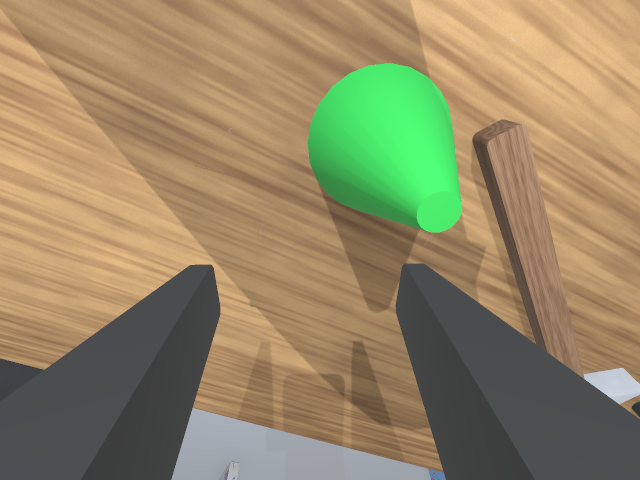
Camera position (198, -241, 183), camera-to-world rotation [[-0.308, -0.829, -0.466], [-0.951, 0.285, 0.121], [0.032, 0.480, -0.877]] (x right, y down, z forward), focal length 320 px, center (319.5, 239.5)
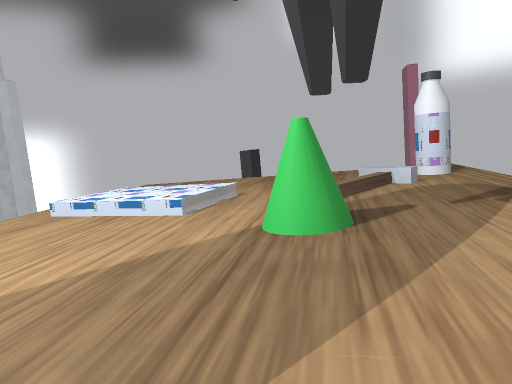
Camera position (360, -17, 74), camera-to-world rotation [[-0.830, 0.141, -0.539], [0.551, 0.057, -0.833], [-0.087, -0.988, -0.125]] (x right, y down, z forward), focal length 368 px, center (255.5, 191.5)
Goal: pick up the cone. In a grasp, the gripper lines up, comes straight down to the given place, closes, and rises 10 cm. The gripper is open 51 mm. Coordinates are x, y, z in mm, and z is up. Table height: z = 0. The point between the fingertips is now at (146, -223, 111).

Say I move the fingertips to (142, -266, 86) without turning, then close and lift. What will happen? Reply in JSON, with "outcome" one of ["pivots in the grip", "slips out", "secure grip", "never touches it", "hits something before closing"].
{"outcome": "secure grip"}

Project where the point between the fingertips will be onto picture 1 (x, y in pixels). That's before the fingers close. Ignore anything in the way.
(433, 216)

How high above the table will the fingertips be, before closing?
86 mm

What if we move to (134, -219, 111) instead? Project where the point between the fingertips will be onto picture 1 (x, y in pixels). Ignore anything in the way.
(307, 321)

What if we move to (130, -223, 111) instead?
(325, 325)

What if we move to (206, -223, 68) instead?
(245, 55)

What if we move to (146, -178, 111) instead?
(166, 327)

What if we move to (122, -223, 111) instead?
(332, 343)

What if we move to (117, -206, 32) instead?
(296, 247)

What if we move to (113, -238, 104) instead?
(380, 335)
